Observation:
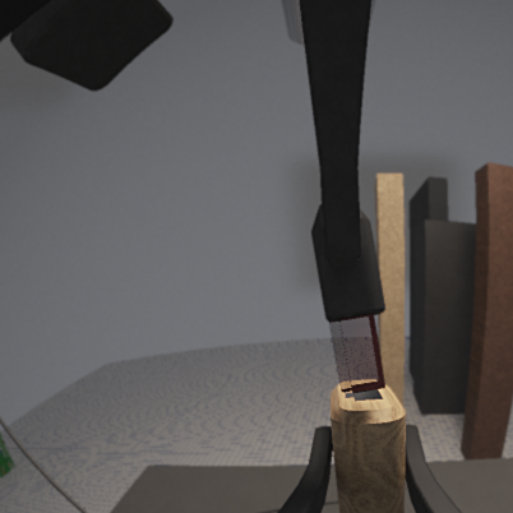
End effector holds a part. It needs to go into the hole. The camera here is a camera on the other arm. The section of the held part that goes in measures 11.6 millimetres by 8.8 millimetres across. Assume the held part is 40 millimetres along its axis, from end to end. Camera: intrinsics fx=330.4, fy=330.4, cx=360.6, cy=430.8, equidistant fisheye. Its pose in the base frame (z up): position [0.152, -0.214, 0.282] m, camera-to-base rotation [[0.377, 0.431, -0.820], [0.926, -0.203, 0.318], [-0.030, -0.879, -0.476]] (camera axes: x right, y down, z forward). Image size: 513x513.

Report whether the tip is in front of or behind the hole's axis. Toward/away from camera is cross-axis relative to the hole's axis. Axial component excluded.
In front

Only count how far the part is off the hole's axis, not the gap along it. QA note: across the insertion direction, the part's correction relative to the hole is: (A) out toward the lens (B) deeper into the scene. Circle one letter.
B

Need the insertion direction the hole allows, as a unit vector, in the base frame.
[0.11, -0.03, -0.99]

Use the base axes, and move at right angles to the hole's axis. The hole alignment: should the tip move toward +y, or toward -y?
+y

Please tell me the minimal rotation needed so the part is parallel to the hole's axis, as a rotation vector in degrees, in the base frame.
[-4, 7, -1]

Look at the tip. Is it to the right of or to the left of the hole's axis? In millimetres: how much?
0 mm

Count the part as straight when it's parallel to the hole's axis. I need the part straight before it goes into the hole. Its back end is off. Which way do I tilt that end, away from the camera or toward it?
Toward the camera.

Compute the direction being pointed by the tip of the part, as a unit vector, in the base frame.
[0.23, 0.05, -0.97]

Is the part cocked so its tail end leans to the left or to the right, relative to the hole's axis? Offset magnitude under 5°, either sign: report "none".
Left

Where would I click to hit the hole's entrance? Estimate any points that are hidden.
(366, 393)

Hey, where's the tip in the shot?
(366, 386)

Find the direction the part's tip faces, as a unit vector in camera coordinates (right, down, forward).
[0.16, 0.94, 0.29]

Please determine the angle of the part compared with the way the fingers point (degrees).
15°

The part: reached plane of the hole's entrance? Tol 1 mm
No

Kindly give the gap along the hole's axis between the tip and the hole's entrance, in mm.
6 mm

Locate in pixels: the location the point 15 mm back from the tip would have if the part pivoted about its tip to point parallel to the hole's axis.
(363, 316)

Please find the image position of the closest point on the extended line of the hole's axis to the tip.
(365, 371)

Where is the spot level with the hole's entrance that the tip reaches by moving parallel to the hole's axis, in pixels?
(368, 414)

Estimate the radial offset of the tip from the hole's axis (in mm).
17 mm
